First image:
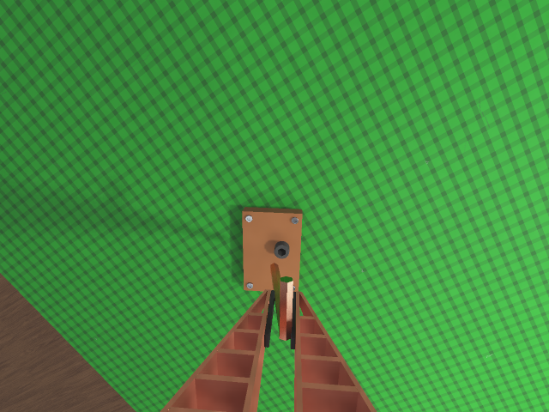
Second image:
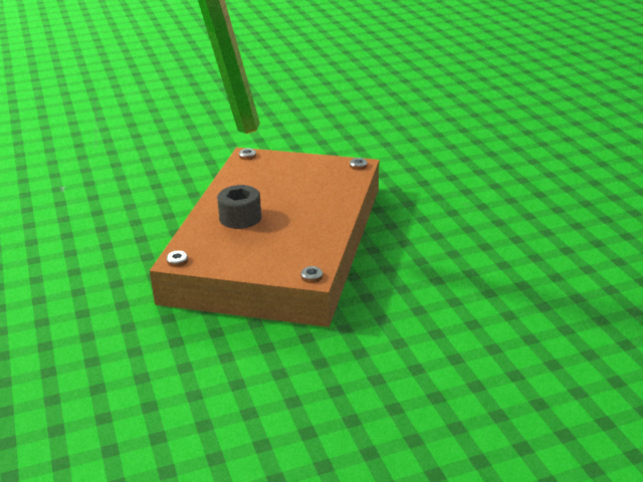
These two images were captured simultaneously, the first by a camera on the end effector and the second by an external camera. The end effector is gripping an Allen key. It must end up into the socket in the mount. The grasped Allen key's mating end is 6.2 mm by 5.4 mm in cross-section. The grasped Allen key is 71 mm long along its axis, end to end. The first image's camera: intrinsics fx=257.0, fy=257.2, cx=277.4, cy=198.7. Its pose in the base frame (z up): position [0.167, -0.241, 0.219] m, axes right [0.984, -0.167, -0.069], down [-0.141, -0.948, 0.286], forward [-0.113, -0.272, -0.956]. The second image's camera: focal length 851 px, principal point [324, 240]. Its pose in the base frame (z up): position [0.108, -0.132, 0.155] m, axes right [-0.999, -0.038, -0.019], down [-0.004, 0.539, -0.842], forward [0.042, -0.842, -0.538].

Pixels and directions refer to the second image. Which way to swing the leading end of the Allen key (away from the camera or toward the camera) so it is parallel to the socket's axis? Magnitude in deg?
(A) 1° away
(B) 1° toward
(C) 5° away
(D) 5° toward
D
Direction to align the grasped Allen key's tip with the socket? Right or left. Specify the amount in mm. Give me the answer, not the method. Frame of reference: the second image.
Left, 4.3 mm
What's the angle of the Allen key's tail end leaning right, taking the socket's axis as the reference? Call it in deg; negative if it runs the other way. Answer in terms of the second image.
-11
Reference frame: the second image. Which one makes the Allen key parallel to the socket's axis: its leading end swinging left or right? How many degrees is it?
Left, 11°
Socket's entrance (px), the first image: [281, 252]
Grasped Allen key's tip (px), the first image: [274, 266]
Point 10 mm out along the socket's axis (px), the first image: [280, 258]
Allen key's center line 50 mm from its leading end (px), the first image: [281, 307]
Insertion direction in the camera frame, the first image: [0.07, -0.29, 0.96]
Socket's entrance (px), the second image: [238, 194]
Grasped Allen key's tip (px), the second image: [249, 128]
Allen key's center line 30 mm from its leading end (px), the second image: [217, 22]
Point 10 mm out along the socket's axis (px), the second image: [235, 161]
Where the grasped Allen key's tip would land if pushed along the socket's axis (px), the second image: [254, 194]
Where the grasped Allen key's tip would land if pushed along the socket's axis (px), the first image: [276, 253]
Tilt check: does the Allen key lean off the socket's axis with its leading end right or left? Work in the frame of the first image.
Left
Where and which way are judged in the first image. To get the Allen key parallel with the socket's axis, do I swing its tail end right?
No
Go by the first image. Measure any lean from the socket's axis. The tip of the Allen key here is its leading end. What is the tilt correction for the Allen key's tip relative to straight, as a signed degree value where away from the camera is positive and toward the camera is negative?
-9°
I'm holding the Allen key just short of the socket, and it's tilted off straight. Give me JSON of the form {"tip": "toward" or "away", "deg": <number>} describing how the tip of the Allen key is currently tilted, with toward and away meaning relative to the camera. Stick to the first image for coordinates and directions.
{"tip": "away", "deg": 9}
